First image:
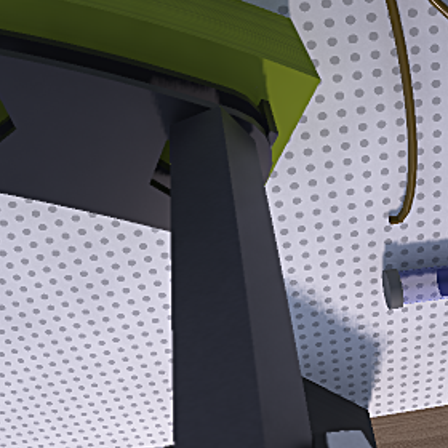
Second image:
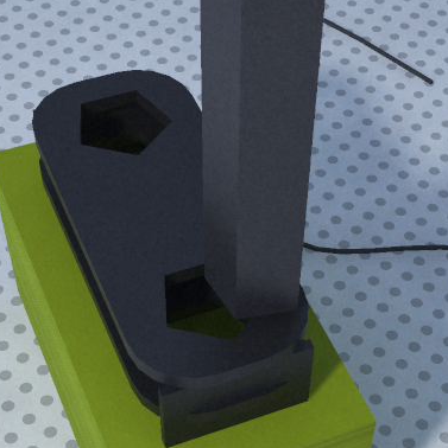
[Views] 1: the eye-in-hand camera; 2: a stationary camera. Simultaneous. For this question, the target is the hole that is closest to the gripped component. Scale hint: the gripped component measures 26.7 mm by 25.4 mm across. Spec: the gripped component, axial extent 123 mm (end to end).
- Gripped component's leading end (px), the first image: [209, 144]
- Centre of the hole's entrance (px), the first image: [193, 172]
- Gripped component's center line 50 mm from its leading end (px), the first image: [219, 240]
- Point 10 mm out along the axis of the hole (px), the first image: [194, 189]
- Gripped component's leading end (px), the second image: [256, 282]
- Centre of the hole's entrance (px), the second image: [211, 298]
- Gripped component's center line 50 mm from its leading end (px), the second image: [262, 141]
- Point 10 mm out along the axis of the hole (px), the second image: [211, 274]
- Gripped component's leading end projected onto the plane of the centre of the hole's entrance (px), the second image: [256, 286]
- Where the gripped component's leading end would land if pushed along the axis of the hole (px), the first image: [209, 141]
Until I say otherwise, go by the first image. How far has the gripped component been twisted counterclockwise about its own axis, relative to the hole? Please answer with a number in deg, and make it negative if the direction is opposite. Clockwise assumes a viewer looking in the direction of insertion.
26
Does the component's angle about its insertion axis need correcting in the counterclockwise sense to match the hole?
No.
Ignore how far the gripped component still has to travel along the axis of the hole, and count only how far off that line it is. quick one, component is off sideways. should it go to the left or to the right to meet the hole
to the left
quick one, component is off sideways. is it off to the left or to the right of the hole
to the right
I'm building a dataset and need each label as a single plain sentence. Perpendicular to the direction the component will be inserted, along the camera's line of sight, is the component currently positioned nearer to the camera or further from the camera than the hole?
It is positioned nearer to the camera.
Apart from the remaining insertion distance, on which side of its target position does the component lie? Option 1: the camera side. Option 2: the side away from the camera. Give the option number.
1
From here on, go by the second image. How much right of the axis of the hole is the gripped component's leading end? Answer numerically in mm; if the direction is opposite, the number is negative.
11.9
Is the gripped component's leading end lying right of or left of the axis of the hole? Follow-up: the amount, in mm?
Right, 11.9 mm
